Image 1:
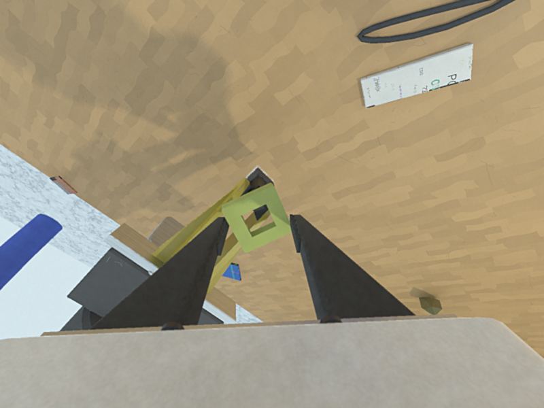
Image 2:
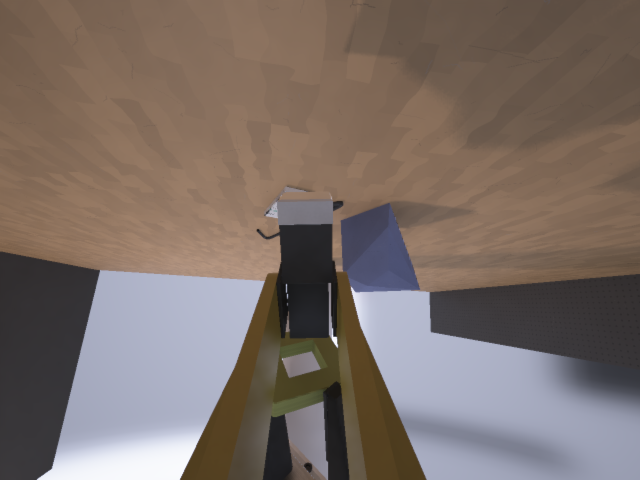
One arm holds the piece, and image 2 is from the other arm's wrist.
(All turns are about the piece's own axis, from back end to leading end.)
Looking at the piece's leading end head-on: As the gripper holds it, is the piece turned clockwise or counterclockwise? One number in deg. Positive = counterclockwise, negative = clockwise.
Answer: -21

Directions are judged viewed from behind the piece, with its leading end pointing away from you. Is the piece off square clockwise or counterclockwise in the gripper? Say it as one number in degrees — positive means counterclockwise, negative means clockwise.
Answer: 21

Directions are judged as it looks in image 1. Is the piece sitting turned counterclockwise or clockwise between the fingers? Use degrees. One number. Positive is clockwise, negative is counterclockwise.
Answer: -21
